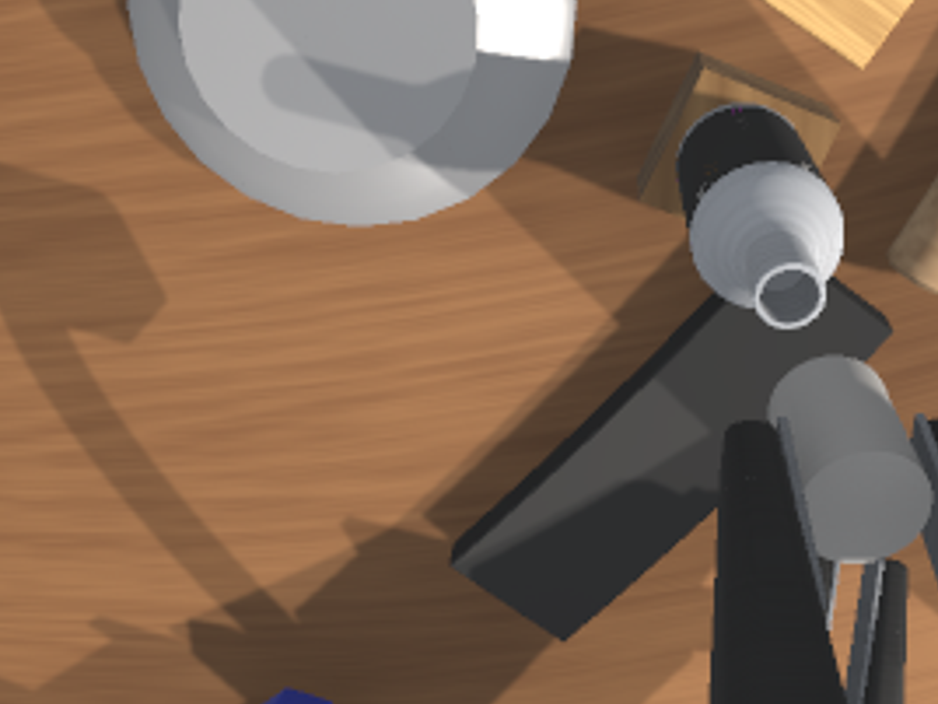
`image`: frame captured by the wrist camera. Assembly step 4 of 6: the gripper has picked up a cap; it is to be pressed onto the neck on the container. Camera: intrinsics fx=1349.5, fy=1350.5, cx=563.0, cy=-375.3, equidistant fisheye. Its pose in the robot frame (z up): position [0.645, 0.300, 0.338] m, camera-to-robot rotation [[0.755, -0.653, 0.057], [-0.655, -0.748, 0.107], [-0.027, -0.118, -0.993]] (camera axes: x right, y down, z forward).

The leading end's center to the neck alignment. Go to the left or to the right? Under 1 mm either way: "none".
none
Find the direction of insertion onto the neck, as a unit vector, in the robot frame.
[0.00, 0.00, -1.00]
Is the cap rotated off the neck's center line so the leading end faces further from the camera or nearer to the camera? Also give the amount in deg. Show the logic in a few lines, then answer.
If it were straight, the cap would be seen about 28° from end-on
It's seen about 28° from end-on
Its rear end leans 28 - 28 = 0°
So: 0°
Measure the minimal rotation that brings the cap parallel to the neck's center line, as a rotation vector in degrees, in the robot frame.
[0, 0, 0]
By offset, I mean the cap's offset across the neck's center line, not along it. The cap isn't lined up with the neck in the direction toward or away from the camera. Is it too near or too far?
Too far
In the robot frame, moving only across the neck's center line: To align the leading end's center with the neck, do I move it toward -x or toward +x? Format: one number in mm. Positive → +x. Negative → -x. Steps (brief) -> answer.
Move to the right ≈ 0.5 mm, along [0.93, -0.36, 0.00]
Move further from the camera ≈ -1.5 mm, along [-0.36, -0.93, 0.00]
x: 0.5 × 0.93 + -1.5 × -0.36 = 1.0 mm
So: 1.0
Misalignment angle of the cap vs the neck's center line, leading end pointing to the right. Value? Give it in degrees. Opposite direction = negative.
0
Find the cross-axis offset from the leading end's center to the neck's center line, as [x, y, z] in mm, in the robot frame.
[1.0, 1.2, 0.0]
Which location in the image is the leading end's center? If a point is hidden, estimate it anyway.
(827, 406)
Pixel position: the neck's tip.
(790, 296)
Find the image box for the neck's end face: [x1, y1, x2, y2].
[753, 263, 826, 329]
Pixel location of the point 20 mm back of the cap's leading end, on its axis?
(850, 468)
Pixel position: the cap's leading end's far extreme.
(844, 452)
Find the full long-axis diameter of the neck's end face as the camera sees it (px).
74
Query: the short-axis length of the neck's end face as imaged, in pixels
65
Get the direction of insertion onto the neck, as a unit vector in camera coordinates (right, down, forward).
[0.03, 0.12, 0.99]
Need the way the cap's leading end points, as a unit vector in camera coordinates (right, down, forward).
[0.03, 0.12, 0.99]
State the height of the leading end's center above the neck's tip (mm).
42.6
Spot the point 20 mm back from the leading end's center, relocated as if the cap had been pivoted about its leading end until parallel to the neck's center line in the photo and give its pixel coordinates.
(850, 468)
